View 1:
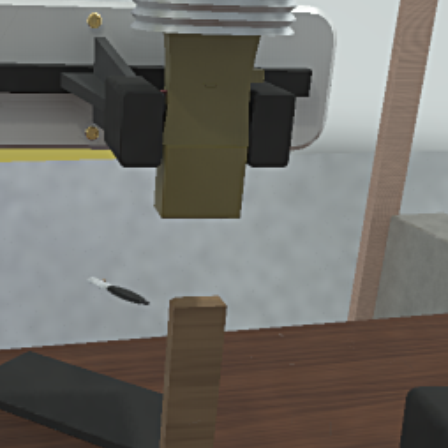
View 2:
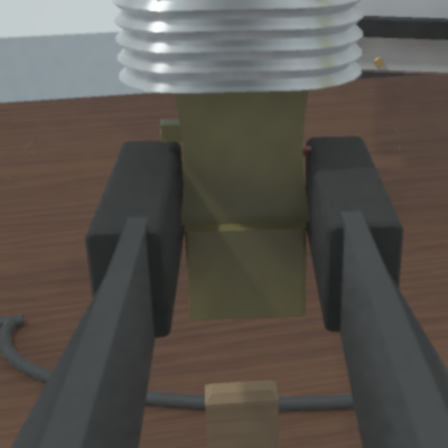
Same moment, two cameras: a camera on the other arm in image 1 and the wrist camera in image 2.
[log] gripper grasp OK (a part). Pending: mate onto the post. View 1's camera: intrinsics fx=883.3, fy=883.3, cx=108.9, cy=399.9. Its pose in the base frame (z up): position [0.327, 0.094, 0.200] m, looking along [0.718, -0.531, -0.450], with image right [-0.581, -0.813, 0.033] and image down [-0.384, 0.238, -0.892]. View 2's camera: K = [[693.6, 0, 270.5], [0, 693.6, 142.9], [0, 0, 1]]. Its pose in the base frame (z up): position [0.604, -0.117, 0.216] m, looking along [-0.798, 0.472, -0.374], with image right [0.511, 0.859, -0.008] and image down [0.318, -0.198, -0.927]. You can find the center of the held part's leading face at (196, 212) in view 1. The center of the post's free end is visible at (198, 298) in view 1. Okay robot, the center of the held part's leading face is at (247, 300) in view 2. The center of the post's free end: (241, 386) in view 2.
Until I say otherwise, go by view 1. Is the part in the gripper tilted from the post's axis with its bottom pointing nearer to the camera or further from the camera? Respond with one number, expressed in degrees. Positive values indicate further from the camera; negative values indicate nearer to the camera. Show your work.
If it were straight, the part would be seen about 75° from end-on
It's seen about 75° from end-on
Its top leans 75 - 75 = 0°
Answer: 0

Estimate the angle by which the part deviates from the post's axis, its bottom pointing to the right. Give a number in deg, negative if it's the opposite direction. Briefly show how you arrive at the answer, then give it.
Bottom at (196, 212)
30 mm back along its center line: (206, 96)
If it were straight, that would be at (205, 96)
The difference has a component of 0.9 px to the right
At about 3.94 px/mm, that's 0.9 / 3.94 = 0.2 mm
Its top leans asin(0.2 / 30) = 0° that way
Answer: 0

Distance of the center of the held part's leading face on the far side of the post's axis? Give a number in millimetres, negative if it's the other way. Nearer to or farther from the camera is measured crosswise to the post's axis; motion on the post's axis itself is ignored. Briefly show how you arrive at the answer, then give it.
View 1: bottom at (196, 212), post at (198, 298)
View 2: bottom at (247, 300), post at (241, 386)
Let g be the gap along the axis, d the offset away from view 1's camera, and s the offset to the right in view 1
s ≈ -2.5 mm
In view 1 it looks 22.8 mm out along the axis: 0.94 g + 0.34 d = 22.8
In view 2 it looks 15.6 mm out along the axis: 0.75 g - 0.64 d + 0.17 s = 15.6
Solving: g = 23.4 mm, d = 2.4 mm
Answer: 2.4
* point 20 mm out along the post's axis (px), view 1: (204, 227)
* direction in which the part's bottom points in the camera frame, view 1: [-0.04, 0.89, 0.46]
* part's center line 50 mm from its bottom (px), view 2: (240, 46)
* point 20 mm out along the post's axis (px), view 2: (238, 306)
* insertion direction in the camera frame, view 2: [0.01, 0.93, 0.37]
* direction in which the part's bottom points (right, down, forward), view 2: [0.01, 0.93, 0.36]
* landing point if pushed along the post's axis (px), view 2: (250, 396)
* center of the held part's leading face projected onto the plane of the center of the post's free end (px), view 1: (189, 294)
